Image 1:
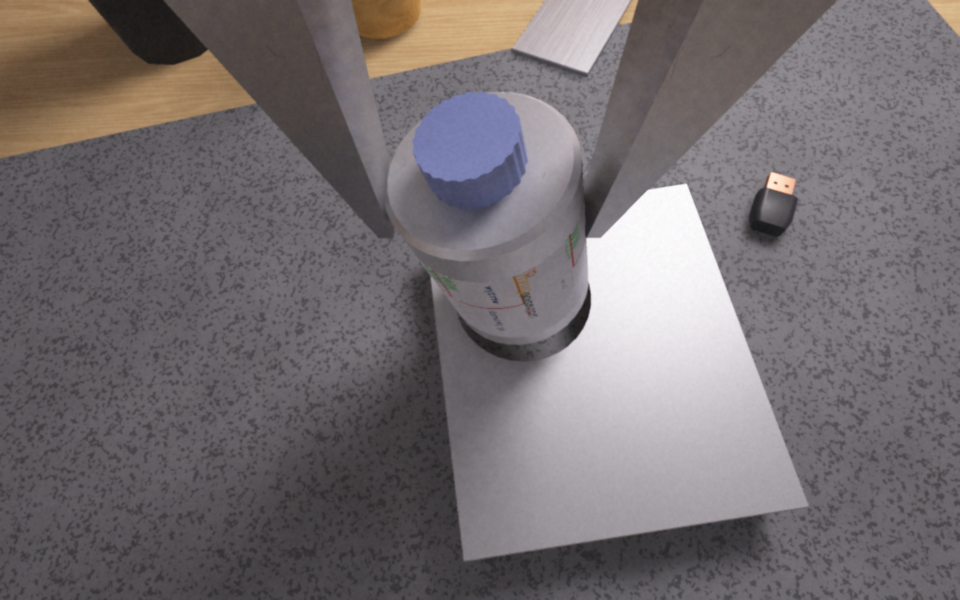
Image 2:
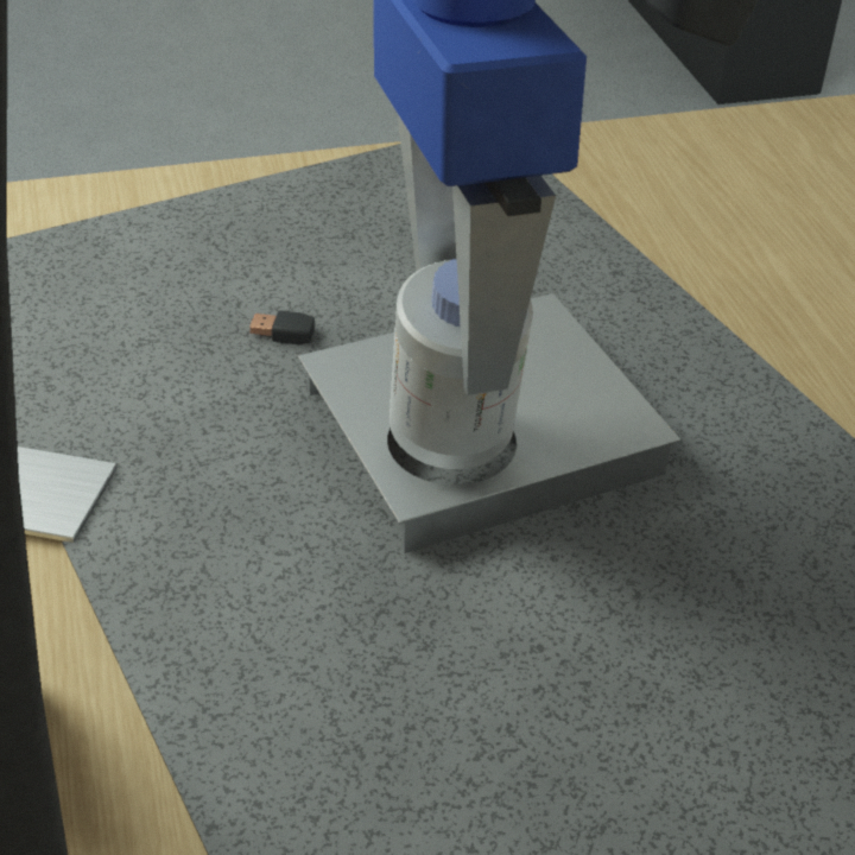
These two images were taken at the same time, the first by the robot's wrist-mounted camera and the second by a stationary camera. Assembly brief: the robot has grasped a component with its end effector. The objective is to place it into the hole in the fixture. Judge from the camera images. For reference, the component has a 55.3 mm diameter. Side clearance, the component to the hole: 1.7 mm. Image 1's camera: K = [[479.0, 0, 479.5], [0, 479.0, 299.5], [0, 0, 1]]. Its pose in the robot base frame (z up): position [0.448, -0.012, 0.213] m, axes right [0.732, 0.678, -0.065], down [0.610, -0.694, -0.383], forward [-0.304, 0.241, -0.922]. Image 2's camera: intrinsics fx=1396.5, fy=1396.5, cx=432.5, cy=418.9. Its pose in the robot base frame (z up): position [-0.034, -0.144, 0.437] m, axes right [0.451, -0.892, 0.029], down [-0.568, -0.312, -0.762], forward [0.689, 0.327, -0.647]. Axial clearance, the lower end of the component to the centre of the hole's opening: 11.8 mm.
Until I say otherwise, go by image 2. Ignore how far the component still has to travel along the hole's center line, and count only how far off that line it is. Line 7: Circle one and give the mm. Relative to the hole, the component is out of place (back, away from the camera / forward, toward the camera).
Forward, toward the camera, 2 mm
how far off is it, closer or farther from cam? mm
closer, 2 mm
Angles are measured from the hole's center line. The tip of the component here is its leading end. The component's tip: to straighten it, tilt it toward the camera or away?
Toward, by 9°.
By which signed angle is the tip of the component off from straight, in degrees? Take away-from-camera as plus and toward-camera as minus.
+9°
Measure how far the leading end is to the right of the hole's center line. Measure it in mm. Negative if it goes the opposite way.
-1
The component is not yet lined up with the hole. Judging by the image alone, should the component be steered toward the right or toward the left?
Toward the right
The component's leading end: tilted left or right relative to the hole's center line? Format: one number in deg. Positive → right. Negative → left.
-3
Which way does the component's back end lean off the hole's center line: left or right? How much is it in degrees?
right, 3°
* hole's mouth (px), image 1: (522,295)
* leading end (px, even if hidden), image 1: (519,281)
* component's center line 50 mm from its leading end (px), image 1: (495,215)
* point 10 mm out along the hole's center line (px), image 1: (522,285)
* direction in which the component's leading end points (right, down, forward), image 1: [0.23, 0.38, 0.90]
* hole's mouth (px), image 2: (452,440)
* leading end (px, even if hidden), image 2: (451,423)
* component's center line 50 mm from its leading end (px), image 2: (460,345)
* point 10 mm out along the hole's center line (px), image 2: (452,423)
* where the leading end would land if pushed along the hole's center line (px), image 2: (450,442)
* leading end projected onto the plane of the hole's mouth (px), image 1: (519,292)
